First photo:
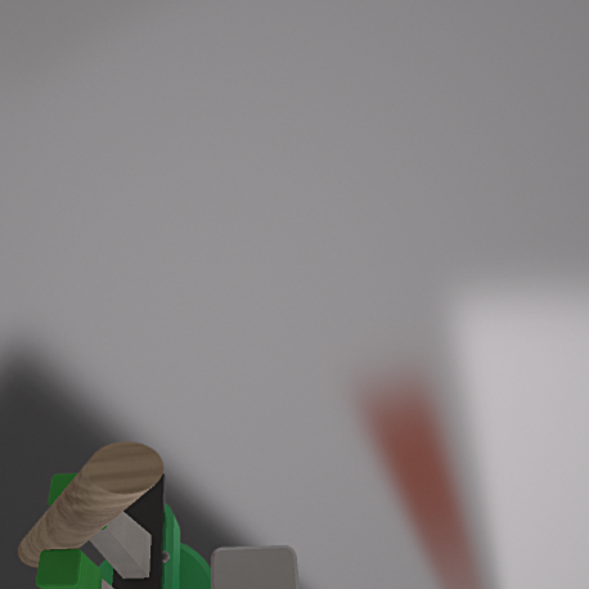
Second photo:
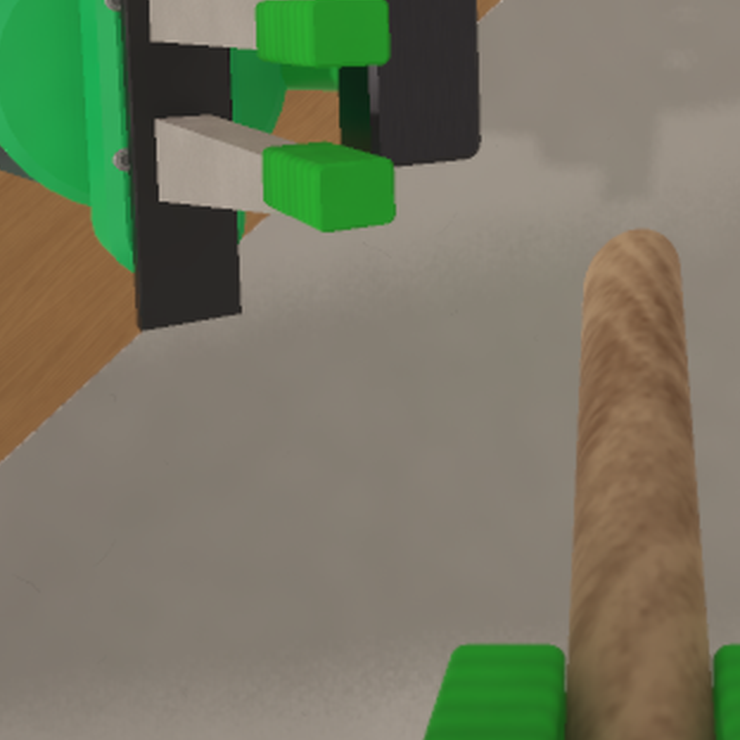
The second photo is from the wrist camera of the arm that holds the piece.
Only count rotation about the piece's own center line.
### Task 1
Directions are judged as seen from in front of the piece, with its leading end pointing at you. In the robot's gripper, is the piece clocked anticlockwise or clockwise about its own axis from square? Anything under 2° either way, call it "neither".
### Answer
anticlockwise
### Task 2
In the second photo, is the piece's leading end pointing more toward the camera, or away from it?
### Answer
away
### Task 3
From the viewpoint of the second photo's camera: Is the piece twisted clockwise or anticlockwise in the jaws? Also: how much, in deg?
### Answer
clockwise, 14°
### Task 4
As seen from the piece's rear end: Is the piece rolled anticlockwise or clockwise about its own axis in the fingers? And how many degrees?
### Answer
clockwise, 14°
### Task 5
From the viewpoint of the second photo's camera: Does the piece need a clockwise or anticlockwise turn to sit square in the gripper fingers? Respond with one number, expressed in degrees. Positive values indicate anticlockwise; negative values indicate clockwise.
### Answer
14
